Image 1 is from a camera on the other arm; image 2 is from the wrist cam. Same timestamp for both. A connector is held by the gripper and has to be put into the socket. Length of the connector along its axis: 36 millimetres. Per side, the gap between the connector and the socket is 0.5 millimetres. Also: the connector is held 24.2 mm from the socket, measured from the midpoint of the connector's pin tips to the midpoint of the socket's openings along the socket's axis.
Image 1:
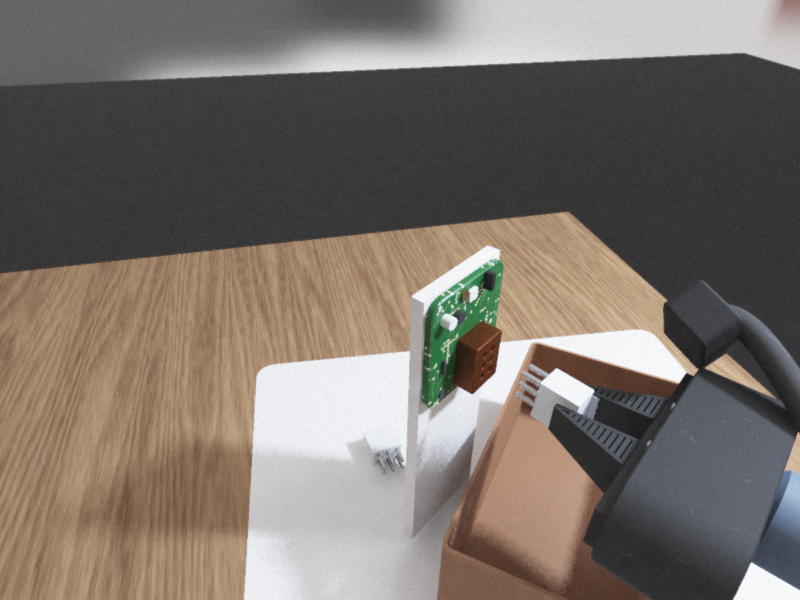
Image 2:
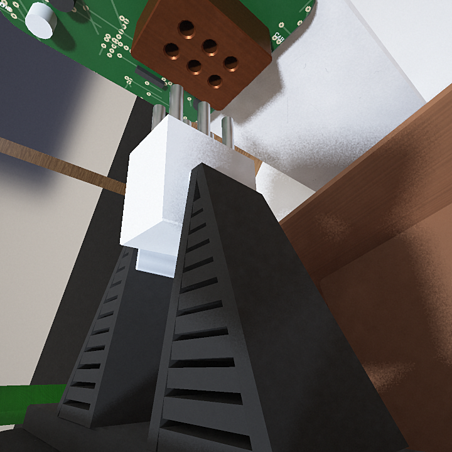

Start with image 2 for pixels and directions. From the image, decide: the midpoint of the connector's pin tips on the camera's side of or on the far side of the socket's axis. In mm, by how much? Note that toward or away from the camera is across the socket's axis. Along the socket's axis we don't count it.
camera's side, 1 mm
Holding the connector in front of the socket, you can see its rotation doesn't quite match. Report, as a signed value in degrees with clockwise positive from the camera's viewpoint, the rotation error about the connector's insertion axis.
+2 degrees
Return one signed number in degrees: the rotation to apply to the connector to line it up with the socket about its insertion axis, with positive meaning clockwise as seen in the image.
-2
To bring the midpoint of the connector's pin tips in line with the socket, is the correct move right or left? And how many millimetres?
right, 1 mm
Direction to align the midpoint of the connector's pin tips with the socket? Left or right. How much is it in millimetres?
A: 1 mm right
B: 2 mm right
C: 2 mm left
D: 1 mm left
A
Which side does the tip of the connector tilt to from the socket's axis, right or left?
left
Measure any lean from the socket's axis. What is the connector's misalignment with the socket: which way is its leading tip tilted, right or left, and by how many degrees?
Left, 2 degrees
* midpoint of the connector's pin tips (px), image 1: (523, 379)
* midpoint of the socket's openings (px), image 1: (487, 362)
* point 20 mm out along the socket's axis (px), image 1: (516, 378)
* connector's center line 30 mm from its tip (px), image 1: (570, 408)
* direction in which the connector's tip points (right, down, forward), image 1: [-0.74, -0.45, 0.51]
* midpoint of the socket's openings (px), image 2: (202, 57)
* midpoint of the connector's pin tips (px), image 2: (194, 114)
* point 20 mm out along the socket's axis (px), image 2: (199, 105)
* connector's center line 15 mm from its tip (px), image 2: (193, 163)
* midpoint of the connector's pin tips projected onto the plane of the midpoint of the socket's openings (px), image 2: (198, 55)
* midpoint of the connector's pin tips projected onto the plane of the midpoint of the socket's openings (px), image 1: (487, 361)
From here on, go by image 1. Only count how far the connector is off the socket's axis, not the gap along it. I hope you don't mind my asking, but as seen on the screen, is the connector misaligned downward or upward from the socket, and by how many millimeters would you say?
Upward, 1 mm
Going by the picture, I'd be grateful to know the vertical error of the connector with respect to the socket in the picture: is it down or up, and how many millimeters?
Up, 1 mm
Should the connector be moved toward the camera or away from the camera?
away from the camera
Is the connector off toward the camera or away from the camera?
toward the camera
